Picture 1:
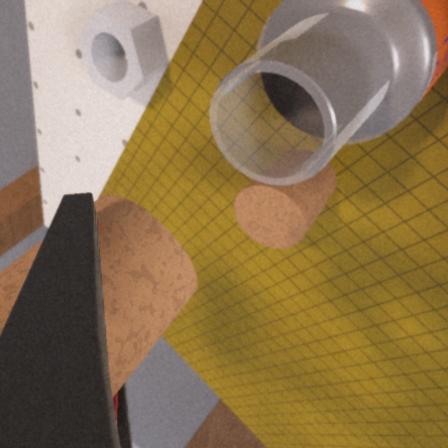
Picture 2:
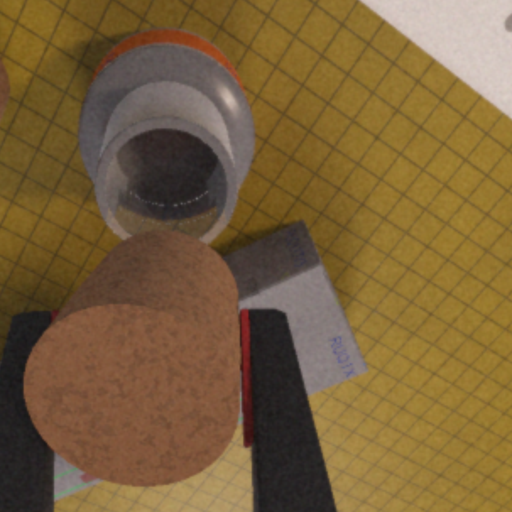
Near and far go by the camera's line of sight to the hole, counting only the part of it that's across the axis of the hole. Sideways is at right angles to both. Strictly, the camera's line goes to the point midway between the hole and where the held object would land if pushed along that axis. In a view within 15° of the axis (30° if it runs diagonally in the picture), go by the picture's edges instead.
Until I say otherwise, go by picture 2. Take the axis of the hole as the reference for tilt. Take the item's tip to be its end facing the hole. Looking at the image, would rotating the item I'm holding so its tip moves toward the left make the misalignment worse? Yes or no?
No
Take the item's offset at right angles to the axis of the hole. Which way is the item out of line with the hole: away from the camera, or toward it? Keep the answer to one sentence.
It is out of line away from the camera.
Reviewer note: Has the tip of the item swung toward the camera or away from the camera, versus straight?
The tip has swung 3° away from the camera.
